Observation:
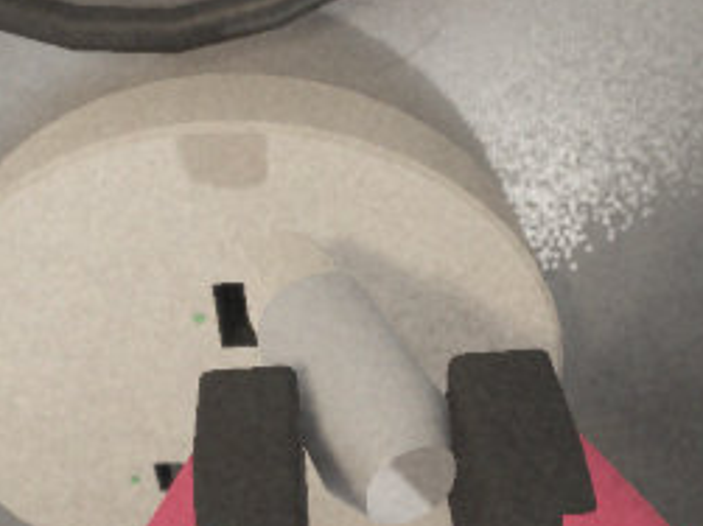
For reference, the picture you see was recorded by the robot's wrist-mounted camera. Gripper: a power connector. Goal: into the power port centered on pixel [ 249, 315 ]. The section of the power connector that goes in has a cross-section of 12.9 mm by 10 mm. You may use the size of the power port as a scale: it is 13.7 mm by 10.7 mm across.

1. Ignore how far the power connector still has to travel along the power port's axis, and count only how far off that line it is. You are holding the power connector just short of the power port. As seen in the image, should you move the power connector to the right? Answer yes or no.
No

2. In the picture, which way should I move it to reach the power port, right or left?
left

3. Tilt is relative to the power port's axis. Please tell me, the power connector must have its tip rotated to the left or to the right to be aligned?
To the right.

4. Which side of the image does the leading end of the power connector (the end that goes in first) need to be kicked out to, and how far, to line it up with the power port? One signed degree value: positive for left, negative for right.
-19°

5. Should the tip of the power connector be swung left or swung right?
It should be swung right.

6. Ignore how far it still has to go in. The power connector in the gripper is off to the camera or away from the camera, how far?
To the camera, 18.6 mm.

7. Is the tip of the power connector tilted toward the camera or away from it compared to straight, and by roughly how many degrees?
Away from the camera, 3°

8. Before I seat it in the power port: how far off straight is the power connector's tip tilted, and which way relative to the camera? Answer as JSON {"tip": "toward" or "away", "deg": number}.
{"tip": "away", "deg": 3}
